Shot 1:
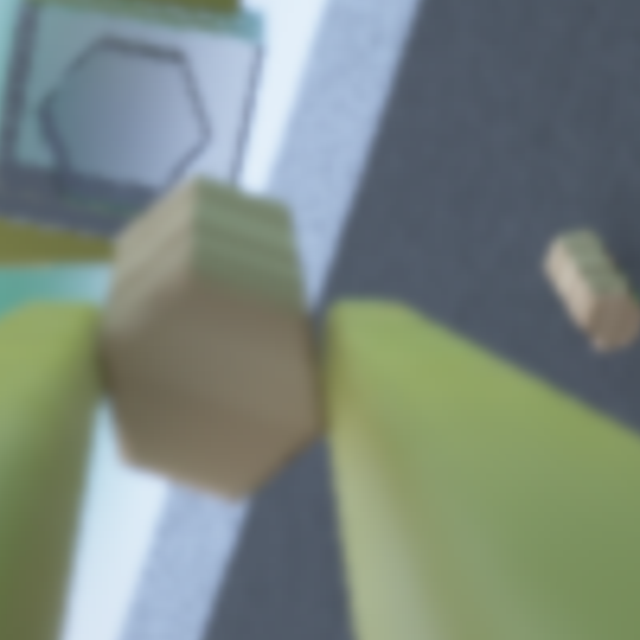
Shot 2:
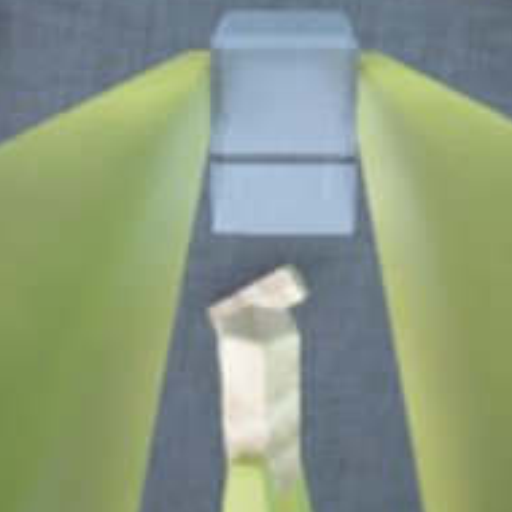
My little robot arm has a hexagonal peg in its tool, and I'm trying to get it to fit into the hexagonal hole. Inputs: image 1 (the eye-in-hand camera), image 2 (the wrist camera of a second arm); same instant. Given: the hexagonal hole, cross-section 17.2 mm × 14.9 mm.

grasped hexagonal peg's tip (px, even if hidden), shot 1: [214, 266]
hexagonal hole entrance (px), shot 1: [122, 130]
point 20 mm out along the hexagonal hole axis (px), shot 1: [108, 168]
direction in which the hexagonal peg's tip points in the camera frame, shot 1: [0.01, -0.24, 0.97]
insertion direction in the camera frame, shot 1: [0.03, -0.26, 0.97]
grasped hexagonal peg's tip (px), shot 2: [257, 322]
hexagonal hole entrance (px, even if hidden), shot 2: [283, 205]
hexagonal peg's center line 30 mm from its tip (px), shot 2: [261, 444]
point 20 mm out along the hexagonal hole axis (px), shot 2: [282, 309]
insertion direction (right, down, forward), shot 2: [0.01, -0.97, -0.24]
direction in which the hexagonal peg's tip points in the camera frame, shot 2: [-0.01, -0.97, -0.26]
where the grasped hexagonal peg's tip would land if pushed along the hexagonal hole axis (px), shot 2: [256, 183]
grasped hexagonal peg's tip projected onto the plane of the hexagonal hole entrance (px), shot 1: [219, 198]
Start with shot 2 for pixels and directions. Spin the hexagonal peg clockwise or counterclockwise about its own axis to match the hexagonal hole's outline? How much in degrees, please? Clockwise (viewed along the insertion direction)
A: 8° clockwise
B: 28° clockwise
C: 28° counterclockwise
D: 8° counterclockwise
D
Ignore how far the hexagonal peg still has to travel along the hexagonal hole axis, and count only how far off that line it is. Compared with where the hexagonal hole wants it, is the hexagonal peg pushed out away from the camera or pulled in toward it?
Pushed out
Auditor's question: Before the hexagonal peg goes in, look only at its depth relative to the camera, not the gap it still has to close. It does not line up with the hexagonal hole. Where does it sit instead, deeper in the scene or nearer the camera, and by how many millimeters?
Deeper in the scene, 10.7 mm
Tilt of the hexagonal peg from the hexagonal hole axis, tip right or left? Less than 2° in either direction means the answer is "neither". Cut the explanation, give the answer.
neither
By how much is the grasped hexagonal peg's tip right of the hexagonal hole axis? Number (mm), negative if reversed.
-4.6
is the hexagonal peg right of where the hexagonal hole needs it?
no
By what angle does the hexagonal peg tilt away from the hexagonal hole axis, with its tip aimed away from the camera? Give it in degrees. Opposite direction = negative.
-1
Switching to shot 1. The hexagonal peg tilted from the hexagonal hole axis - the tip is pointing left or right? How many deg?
left, 1°
